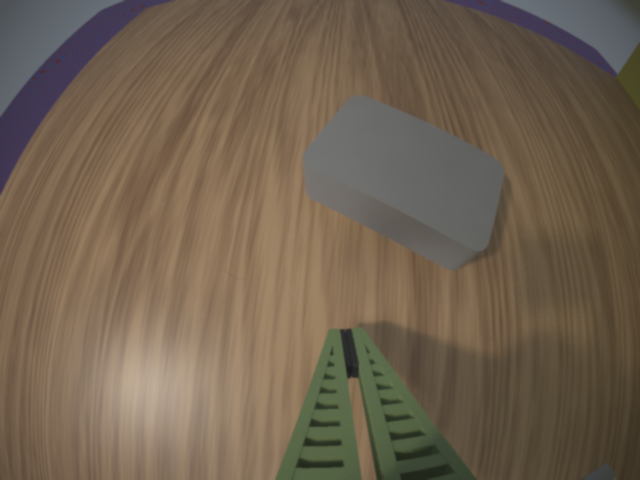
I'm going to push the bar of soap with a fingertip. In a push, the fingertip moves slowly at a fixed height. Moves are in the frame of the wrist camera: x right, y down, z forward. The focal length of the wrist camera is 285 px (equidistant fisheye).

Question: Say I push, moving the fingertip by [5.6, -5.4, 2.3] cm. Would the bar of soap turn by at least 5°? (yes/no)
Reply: yes

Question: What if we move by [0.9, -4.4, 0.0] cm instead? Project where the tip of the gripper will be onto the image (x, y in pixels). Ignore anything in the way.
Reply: [370, 224]
